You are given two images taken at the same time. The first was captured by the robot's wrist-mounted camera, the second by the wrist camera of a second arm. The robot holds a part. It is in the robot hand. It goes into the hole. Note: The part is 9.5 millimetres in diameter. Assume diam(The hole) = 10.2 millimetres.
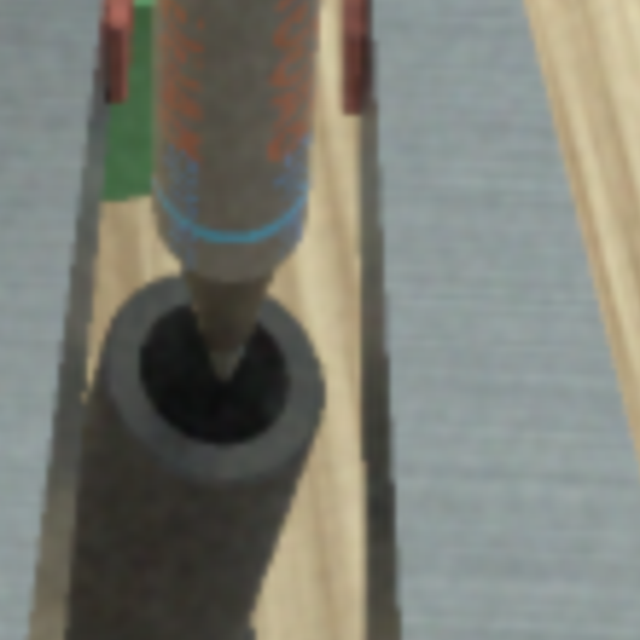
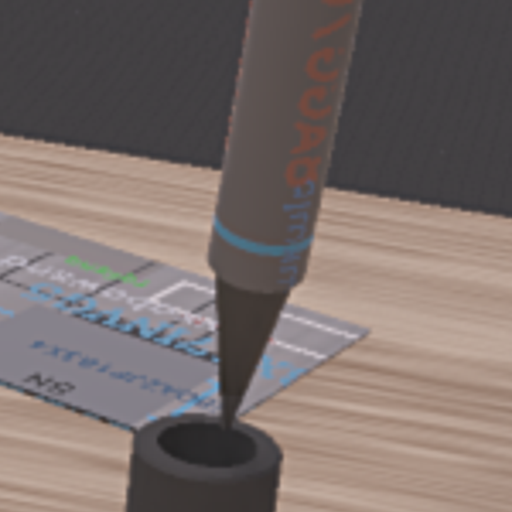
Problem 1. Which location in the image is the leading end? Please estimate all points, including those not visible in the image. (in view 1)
(224, 373)
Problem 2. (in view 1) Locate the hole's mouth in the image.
(214, 371)
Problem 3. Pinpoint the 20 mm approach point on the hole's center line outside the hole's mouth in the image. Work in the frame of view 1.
(277, 177)
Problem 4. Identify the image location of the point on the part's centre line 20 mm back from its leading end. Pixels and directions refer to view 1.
(230, 201)
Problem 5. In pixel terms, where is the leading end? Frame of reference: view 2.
(225, 426)
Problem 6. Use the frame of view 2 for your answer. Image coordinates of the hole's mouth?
(208, 444)
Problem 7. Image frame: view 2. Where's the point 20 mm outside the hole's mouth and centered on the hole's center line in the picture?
(230, 257)
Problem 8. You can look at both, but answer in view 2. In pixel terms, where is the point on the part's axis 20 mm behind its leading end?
(257, 258)
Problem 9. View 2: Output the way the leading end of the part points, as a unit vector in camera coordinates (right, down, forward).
[-0.15, 0.80, 0.59]
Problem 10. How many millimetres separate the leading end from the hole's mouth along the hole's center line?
2 mm
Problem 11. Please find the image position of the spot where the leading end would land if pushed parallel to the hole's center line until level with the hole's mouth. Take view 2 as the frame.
(223, 446)
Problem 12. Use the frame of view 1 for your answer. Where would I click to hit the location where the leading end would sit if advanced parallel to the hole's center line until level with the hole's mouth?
(217, 394)
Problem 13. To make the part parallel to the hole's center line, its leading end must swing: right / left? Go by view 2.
Right
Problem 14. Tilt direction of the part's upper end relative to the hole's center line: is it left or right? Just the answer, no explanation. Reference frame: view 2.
Right
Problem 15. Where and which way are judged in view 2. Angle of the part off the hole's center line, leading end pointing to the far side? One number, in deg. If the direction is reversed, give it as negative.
11.3
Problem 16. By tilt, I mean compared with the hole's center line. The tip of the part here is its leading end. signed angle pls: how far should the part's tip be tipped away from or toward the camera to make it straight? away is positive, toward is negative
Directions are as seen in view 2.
-11.3°
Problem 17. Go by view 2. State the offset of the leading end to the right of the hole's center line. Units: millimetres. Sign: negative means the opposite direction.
2
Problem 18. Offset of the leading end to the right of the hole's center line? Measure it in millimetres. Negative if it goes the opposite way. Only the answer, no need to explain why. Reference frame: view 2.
2
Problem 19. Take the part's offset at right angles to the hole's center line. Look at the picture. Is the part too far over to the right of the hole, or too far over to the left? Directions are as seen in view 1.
right
